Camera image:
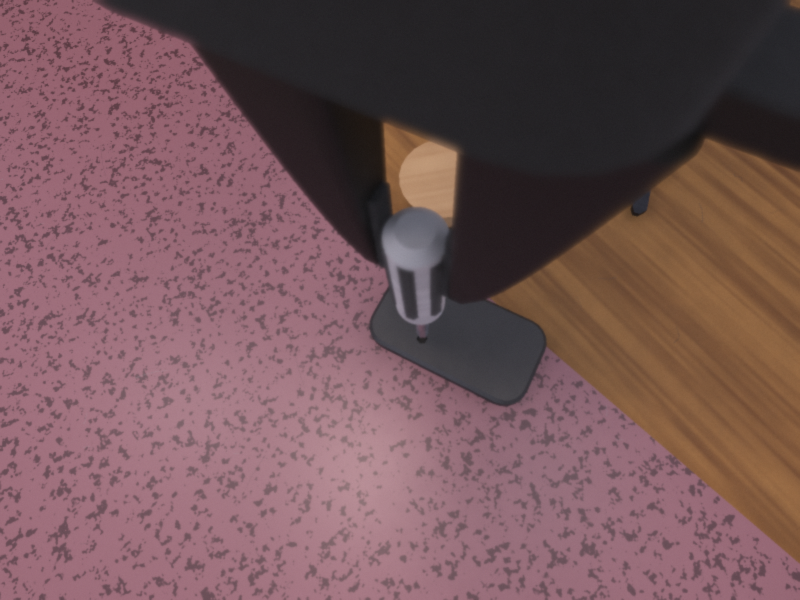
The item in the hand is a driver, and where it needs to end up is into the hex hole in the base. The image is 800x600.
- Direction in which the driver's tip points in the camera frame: [0.04, 0.33, 0.94]
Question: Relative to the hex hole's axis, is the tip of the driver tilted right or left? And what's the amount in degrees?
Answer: 0 deg
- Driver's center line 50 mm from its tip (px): (419,285)
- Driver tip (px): (422,332)
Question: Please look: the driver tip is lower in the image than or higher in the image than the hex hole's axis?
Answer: Lower
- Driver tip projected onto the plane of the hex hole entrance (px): (423,346)
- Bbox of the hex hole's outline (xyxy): [416, 333, 427, 343]
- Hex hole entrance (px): (422,338)
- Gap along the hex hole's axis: 21.2 mm
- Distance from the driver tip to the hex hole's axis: 3.4 mm
